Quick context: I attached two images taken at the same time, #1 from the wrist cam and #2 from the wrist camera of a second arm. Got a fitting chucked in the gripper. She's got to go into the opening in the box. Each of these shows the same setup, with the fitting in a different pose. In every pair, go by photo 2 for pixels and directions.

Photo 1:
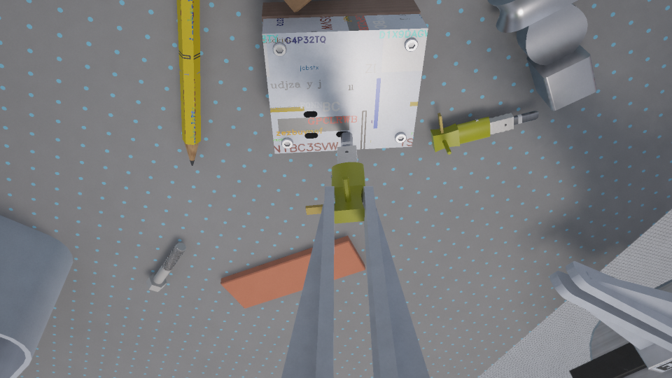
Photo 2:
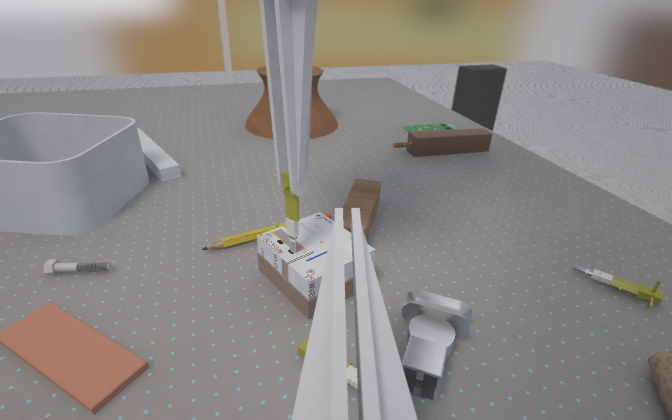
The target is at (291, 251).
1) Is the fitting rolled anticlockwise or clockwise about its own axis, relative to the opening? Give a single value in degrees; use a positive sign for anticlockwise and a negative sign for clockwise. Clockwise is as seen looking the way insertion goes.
6.6

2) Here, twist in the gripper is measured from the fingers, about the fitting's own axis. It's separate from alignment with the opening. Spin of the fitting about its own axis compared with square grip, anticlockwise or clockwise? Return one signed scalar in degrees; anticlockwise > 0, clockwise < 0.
6.6

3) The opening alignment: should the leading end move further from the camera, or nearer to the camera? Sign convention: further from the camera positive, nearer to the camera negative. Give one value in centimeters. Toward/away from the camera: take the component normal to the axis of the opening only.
0.11

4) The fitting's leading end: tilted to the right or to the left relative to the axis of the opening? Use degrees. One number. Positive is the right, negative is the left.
-0.2
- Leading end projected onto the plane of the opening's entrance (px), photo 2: (293, 252)
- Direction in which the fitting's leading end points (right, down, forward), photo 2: [-0.02, 0.91, 0.41]

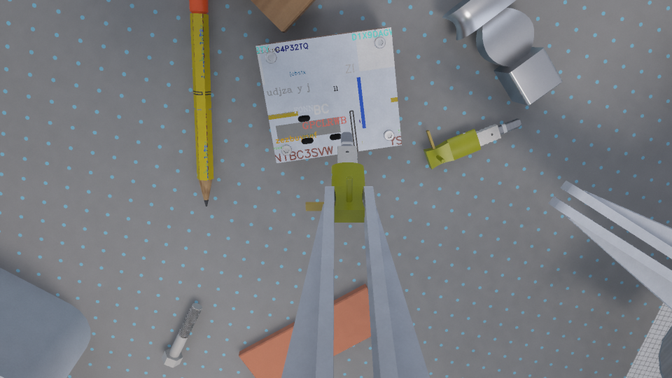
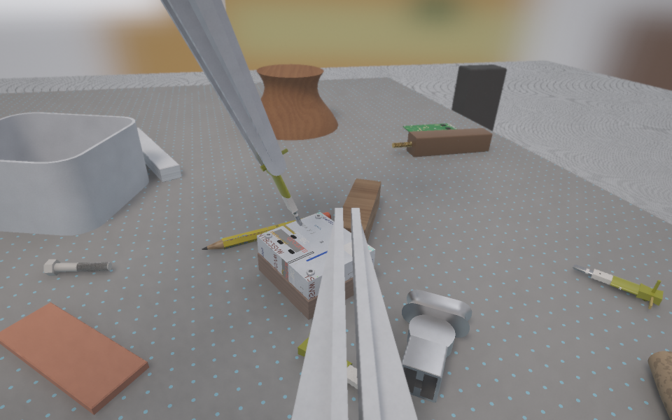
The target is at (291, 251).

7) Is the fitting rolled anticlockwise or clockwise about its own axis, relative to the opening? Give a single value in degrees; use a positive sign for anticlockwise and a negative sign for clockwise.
-6.8

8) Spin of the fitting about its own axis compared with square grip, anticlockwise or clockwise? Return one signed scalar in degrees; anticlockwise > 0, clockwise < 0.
0.0

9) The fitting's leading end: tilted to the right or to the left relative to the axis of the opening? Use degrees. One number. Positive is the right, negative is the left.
20.3
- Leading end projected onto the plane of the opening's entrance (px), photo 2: (301, 251)
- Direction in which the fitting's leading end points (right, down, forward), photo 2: [0.31, 0.75, 0.58]

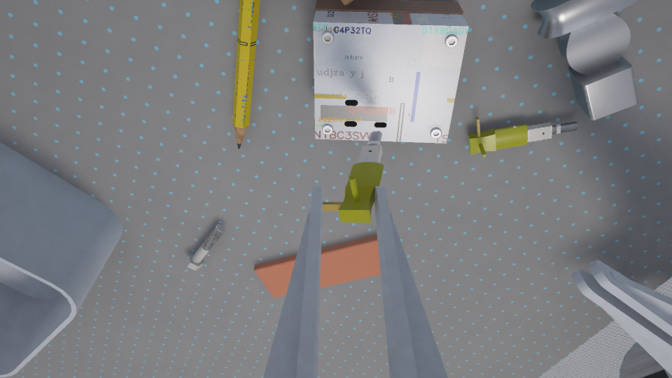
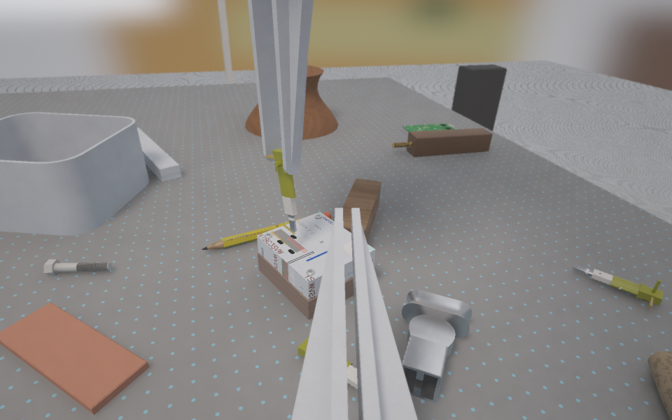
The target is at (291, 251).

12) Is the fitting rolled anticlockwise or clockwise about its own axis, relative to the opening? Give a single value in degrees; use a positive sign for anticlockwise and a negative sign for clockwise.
10.6

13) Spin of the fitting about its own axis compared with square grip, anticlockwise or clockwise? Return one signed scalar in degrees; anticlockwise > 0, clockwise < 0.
10.0

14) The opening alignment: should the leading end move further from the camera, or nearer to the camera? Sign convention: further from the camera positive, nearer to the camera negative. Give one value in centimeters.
-0.37

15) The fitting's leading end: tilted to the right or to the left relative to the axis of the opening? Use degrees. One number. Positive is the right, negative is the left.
6.1
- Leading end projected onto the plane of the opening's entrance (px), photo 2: (294, 247)
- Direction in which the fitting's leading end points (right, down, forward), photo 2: [0.10, 0.91, 0.40]

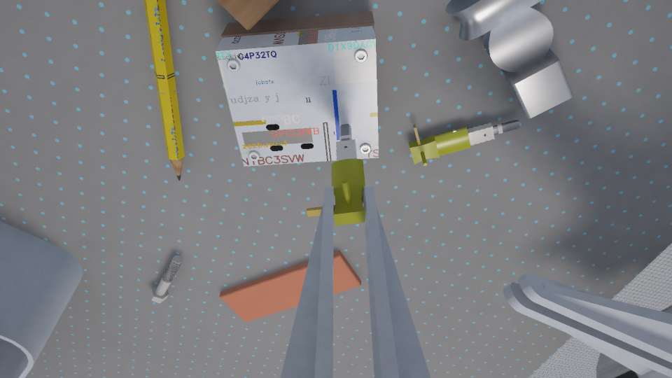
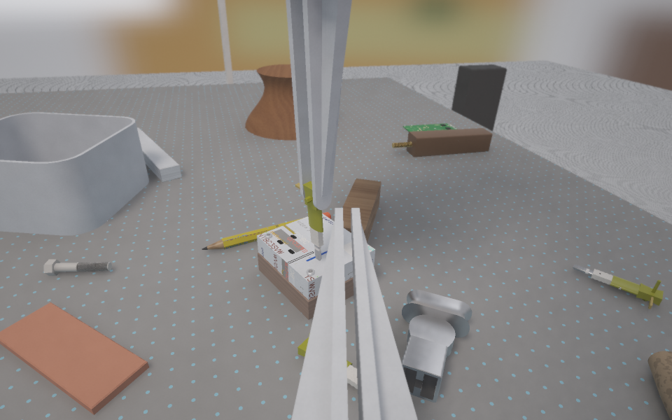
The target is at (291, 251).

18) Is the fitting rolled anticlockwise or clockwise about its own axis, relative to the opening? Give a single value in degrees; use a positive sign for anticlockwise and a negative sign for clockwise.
3.9

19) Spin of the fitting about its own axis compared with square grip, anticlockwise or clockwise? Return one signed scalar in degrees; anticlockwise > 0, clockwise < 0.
8.4

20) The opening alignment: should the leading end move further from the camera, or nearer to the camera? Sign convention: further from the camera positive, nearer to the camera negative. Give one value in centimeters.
0.85

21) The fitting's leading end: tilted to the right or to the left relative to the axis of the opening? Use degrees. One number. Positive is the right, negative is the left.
3.9
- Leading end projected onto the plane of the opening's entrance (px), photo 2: (318, 259)
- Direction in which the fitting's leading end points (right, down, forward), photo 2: [0.04, 0.83, 0.55]

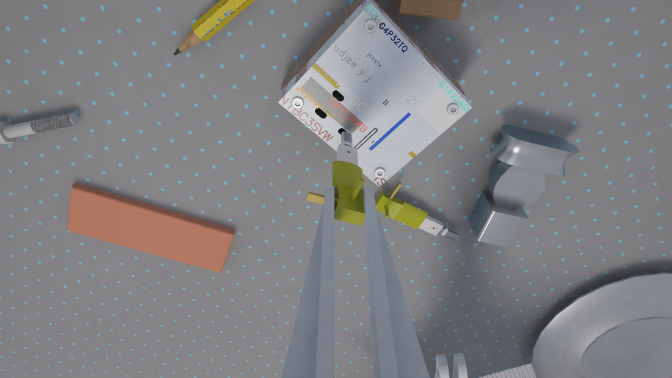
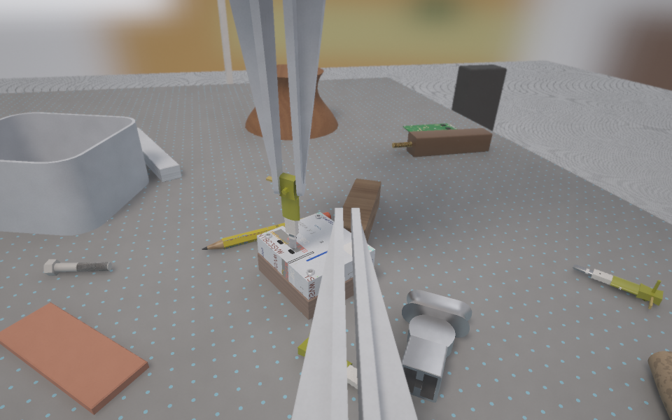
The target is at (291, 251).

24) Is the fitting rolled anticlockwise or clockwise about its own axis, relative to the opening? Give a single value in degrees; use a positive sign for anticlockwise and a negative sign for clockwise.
24.3

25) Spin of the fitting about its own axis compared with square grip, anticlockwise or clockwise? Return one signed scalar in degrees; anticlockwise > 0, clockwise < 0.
-18.9

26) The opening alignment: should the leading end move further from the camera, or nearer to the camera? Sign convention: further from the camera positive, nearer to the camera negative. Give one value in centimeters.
-0.06

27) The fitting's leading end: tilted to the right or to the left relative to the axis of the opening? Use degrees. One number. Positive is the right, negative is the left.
1.4
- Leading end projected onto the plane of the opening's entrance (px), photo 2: (293, 250)
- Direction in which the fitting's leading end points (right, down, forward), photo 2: [-0.01, 0.81, 0.58]

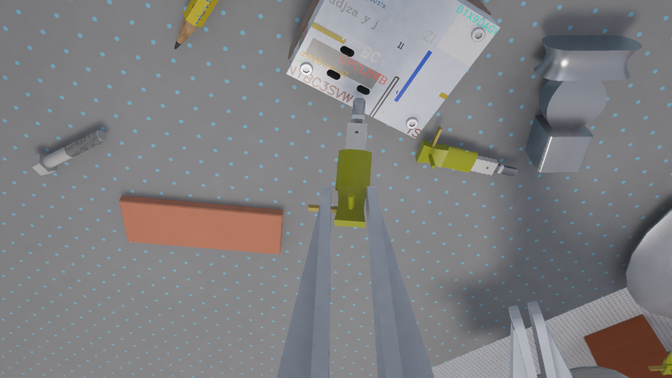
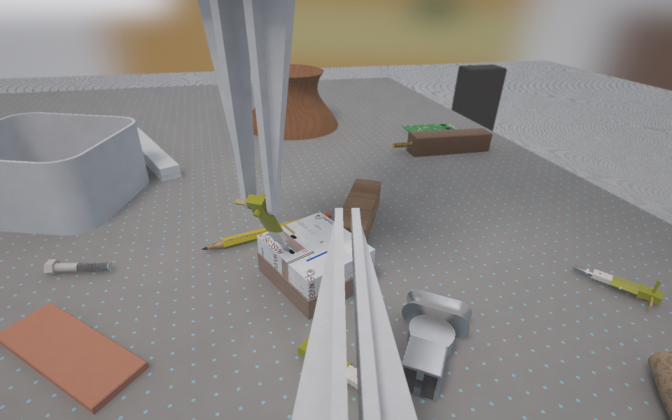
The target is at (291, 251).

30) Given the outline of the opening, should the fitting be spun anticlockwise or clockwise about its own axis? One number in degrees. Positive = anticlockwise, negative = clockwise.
-29.0

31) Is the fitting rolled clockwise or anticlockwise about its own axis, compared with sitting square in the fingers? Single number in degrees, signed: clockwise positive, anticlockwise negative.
-1.1

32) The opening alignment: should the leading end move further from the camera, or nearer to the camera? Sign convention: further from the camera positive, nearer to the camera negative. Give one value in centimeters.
0.15

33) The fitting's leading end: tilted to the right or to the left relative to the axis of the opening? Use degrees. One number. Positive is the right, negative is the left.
17.1
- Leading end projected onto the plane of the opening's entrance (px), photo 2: (287, 253)
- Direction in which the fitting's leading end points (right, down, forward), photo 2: [0.23, 0.59, 0.78]
